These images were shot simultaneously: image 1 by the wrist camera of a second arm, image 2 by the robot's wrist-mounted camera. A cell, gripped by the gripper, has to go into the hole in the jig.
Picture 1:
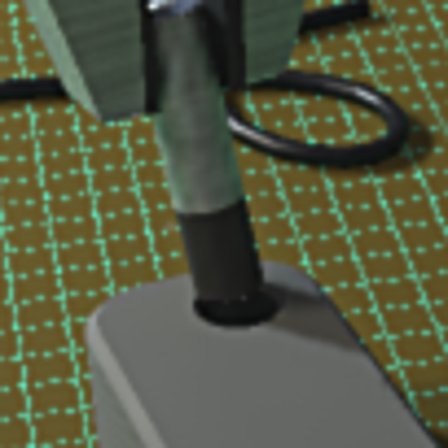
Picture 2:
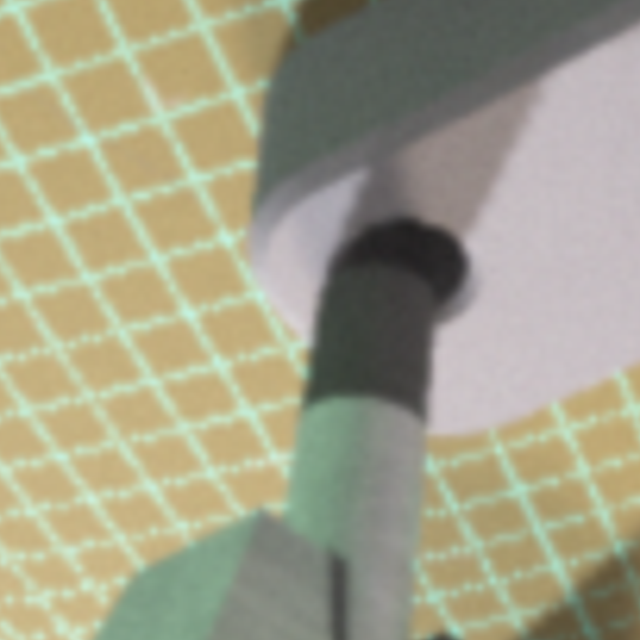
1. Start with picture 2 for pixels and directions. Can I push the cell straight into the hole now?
No. Tilt the cell's rear end 5.9° to the right and 10.1° nearer to the camera, pivoting on its tip. Shift the cell 2.5 mm to the right and 1.7 mm nearer to the camera. Then slide it straight in.
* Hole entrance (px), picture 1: (239, 302)
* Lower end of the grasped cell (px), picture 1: (230, 287)
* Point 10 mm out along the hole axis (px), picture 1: (235, 245)
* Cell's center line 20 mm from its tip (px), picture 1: (200, 164)
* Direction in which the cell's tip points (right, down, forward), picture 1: [0.22, 0.87, 0.44]
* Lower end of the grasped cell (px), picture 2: (377, 300)
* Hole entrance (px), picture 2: (405, 276)
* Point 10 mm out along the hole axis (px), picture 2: (408, 351)
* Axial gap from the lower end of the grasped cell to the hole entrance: 1.1 mm
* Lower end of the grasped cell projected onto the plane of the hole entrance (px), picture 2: (377, 292)
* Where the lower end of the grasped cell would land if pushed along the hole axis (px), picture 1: (230, 293)
